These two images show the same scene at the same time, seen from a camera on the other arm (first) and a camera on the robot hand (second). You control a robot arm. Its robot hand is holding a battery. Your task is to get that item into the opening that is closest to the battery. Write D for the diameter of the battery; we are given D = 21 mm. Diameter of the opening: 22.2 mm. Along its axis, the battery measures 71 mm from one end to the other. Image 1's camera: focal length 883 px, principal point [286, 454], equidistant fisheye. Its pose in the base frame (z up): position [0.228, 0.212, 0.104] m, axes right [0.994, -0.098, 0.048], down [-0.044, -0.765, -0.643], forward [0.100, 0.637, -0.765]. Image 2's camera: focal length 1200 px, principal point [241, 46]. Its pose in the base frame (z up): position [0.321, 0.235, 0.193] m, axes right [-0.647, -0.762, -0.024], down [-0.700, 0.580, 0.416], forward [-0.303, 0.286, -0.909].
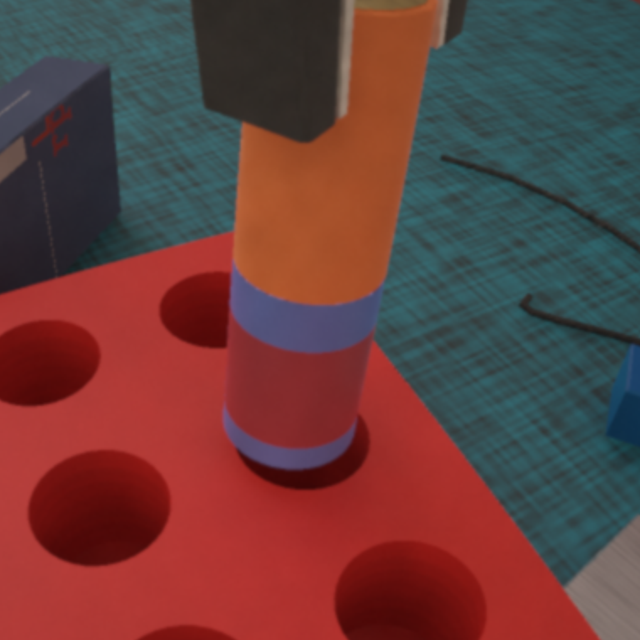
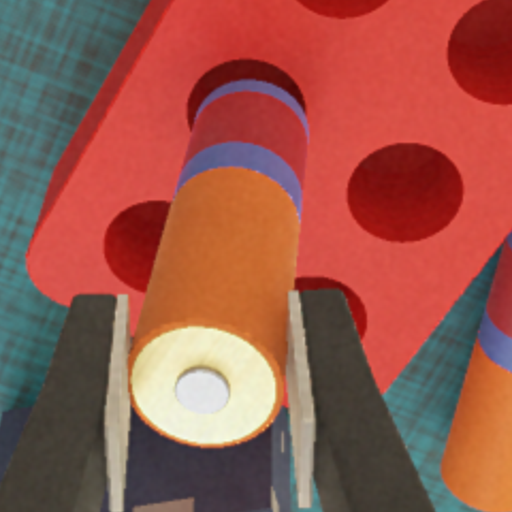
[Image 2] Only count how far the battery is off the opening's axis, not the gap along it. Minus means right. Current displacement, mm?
-1.1 mm

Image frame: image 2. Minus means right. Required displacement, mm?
1.1 mm

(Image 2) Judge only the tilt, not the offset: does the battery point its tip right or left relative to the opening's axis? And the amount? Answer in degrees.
Right, 4°

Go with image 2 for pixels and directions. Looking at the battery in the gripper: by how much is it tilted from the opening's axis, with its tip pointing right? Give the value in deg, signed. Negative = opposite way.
+4

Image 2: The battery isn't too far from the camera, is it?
Yes, it is.

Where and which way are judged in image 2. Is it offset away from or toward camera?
Away

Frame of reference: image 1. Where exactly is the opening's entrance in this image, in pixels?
[302, 436]

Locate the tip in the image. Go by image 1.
[288, 422]

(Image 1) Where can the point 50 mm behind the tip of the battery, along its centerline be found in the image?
[326, 135]

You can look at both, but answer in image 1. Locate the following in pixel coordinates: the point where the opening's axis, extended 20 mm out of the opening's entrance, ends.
[310, 345]

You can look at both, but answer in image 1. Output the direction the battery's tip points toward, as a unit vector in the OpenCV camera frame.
[-0.09, 0.69, 0.72]

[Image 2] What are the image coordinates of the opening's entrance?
[246, 113]

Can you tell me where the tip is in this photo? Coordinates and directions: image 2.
[251, 130]

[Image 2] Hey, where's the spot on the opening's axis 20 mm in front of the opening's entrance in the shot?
[243, 168]

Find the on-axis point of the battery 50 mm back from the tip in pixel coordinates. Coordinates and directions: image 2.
[220, 294]

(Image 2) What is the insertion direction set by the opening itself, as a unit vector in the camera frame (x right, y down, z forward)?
[0.02, -0.42, 0.91]

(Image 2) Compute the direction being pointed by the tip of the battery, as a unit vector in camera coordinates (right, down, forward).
[0.10, -0.41, 0.91]

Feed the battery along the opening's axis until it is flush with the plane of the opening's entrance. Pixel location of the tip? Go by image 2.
[251, 123]

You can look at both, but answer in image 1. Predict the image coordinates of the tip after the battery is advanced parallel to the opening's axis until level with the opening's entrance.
[287, 434]

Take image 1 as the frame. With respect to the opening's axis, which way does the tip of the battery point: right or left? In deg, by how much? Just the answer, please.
Left, 2°

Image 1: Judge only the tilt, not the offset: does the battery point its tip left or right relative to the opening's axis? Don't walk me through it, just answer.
Left
